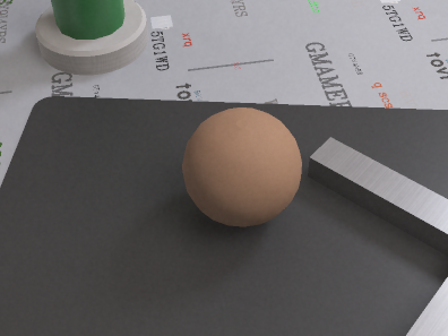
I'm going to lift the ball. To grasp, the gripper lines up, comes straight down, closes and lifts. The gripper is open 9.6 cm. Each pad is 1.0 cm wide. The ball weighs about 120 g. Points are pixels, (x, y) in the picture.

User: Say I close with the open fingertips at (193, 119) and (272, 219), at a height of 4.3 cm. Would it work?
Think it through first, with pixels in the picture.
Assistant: Way in: clear.
The fingers overlap it by 3.0 cm from their tips.
Width at the pads: 7.0 cm
Once gripped, the pads press on it about 10° from head-on.
Weight: about 120 g
Center of mass: (242, 167), 0.9 cm horizontally from the middle of where it's gripped
The pads can hold that.
Answer: Yes
